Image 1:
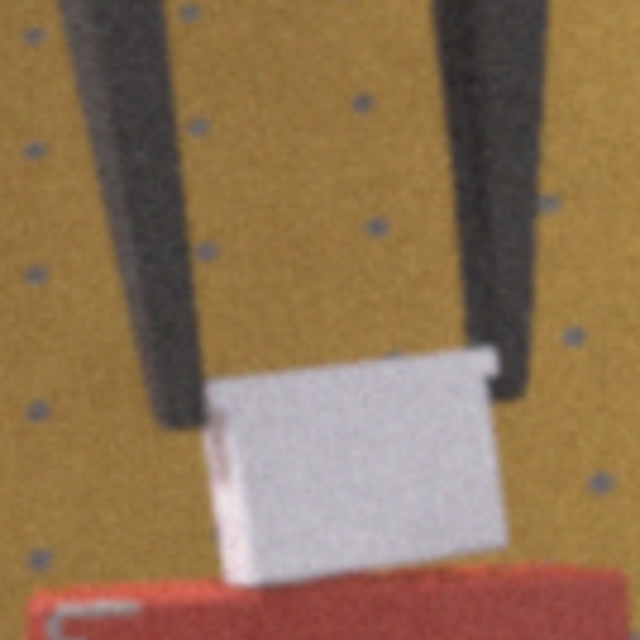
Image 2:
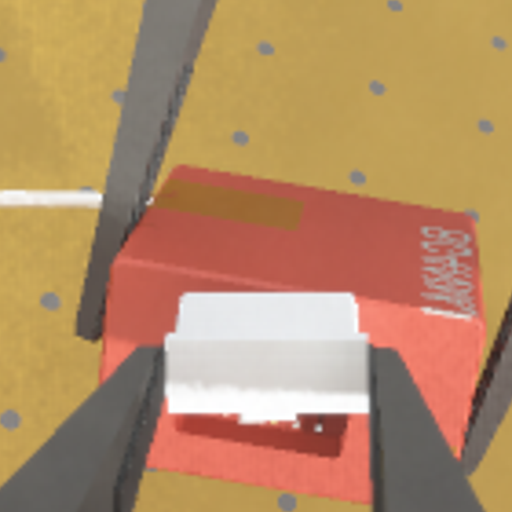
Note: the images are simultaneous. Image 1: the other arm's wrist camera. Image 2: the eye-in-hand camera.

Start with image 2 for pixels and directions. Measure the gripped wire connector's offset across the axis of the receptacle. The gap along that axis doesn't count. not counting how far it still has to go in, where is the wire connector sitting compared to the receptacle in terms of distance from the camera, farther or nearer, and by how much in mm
nearer, 12 mm

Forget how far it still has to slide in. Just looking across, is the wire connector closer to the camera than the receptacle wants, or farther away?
closer

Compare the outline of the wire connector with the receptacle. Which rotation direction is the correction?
Clockwise

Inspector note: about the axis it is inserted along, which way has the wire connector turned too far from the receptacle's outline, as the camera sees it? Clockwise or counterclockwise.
counterclockwise

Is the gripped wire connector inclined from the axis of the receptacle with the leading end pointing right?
no

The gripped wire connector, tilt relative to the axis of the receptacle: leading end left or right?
left
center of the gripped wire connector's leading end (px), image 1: (368, 567)
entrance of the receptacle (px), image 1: (337, 577)
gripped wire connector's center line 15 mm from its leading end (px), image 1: (339, 376)
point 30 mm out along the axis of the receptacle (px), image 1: (319, 216)
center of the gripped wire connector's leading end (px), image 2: (268, 324)
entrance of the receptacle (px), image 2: (261, 413)
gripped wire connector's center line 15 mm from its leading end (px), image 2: (267, 375)
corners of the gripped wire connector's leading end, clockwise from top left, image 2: (180, 292), (355, 291), (353, 356), (182, 357)
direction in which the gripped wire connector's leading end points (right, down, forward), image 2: [-0.04, -0.40, 0.91]
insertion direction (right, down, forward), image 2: [0.05, -0.38, 0.92]
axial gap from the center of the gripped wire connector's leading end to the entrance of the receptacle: 1 mm
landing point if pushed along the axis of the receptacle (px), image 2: (269, 321)
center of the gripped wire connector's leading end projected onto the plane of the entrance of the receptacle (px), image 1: (368, 582)
